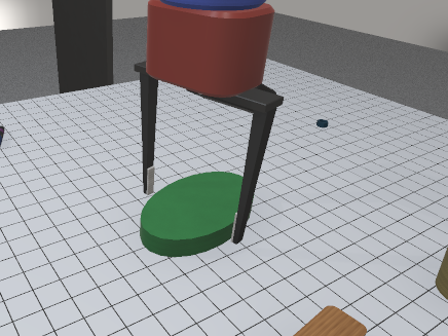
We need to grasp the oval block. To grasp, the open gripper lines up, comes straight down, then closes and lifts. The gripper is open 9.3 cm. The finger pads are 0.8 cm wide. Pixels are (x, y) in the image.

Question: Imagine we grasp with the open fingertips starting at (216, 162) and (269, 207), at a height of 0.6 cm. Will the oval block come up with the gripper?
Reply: No
